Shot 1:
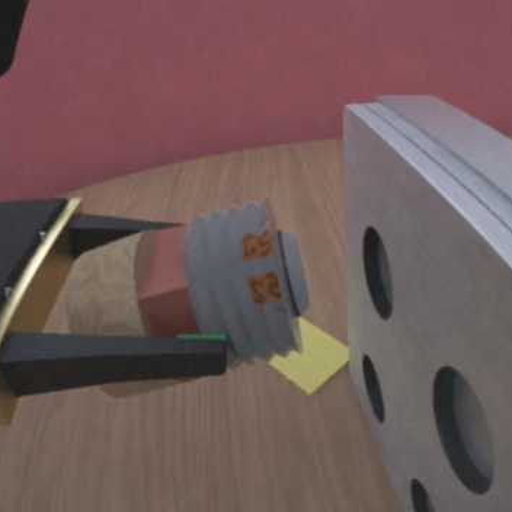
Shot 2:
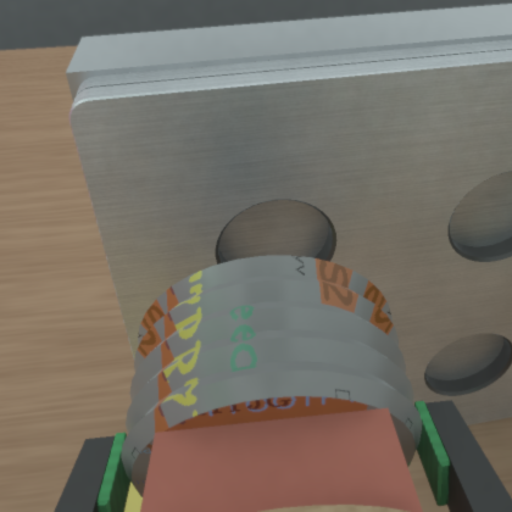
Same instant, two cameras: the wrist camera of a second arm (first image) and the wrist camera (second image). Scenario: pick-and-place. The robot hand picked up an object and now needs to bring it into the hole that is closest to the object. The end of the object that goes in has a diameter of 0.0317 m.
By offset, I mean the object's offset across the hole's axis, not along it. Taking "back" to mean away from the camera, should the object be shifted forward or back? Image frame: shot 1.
forward

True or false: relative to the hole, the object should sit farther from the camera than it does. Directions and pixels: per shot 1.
False

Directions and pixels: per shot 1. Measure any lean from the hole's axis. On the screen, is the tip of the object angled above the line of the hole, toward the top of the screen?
Yes

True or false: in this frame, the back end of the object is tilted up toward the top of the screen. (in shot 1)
False

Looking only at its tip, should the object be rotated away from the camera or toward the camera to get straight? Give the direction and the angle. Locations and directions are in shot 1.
Away from the camera, 7°

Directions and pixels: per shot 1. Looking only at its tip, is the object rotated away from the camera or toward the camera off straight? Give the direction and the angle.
Toward the camera, 7°

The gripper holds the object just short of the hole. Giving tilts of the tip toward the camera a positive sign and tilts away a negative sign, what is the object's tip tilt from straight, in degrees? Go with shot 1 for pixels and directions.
+7°

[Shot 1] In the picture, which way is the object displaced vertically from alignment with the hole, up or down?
Up
